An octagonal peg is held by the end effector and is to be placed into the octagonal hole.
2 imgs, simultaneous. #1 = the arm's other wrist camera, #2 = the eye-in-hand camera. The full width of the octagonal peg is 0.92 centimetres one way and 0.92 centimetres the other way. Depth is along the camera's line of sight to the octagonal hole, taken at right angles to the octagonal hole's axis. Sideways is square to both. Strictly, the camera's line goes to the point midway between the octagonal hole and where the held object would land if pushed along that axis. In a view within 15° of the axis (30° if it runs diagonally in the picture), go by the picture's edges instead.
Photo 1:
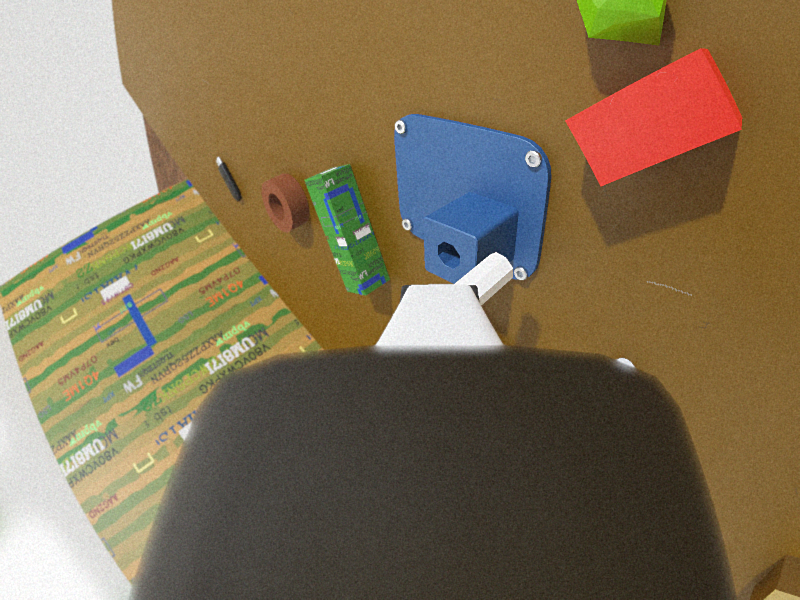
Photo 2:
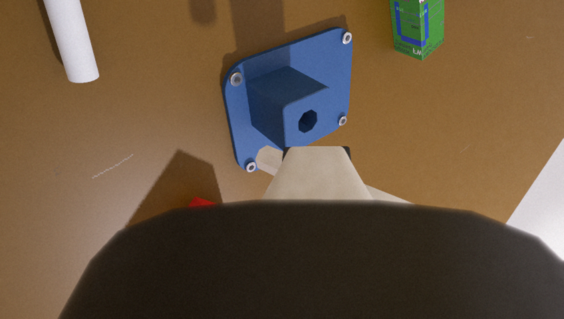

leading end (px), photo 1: [501, 266]
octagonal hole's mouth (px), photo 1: [448, 255]
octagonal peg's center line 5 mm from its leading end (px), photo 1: [490, 275]
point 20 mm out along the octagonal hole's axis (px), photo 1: [408, 283]
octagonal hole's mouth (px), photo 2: [308, 121]
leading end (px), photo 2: [265, 157]
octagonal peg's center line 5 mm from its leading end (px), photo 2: [274, 161]
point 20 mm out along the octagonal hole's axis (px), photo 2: [343, 145]
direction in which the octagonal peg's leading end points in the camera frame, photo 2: [-0.65, -0.28, 0.70]
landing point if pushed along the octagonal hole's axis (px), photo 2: [263, 156]
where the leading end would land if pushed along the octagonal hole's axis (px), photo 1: [503, 264]
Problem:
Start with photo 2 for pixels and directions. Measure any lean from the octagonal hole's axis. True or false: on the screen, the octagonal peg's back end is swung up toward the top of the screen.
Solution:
True
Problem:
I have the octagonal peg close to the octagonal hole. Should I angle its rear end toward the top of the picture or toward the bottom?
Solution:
Bottom
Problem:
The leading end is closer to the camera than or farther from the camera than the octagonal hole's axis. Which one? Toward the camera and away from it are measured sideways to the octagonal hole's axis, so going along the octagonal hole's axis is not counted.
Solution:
closer
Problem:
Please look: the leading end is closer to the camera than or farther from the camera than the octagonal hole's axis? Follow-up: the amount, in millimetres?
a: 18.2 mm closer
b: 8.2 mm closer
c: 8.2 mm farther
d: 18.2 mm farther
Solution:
b
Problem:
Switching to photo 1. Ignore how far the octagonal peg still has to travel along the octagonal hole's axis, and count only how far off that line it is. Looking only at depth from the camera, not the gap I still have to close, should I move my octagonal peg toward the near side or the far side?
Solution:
Toward the far side.
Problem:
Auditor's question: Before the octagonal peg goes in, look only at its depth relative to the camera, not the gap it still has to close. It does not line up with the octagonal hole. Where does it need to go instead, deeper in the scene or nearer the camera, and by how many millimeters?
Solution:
Deeper in the scene, 18.4 mm
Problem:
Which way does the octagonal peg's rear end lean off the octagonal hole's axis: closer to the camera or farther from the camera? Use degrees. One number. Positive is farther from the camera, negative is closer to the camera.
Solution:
+13
